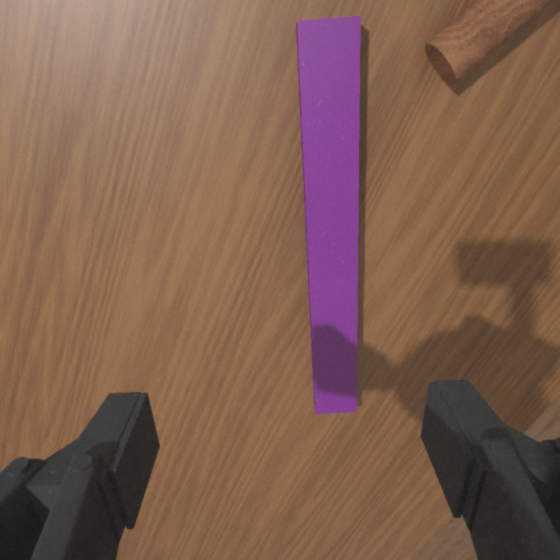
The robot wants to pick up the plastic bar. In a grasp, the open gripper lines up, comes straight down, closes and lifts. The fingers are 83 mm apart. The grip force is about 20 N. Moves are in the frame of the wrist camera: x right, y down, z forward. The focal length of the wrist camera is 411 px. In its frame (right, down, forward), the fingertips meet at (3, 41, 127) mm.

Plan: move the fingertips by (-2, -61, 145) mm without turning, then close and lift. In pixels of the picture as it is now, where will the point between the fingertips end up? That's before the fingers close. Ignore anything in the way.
(281, 251)

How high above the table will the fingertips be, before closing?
6 mm

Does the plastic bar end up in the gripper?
No.

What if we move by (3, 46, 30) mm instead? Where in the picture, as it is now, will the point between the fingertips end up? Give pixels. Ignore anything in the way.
(294, 509)
